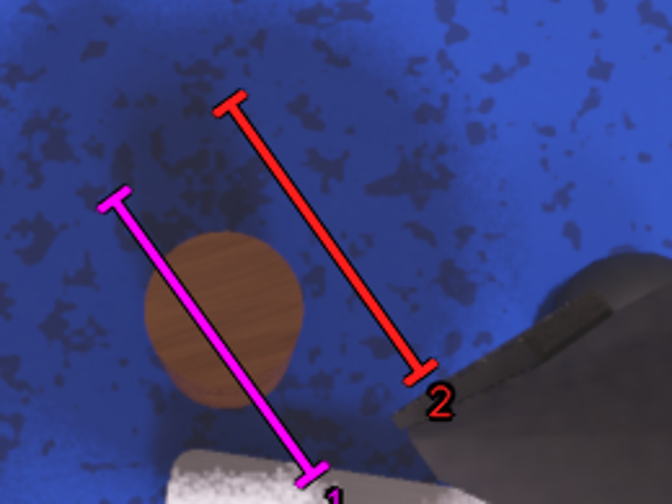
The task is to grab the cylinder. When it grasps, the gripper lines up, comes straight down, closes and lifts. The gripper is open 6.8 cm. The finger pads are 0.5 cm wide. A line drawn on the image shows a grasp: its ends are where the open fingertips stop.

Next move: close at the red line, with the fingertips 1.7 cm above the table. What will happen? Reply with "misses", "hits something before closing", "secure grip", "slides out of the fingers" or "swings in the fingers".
misses
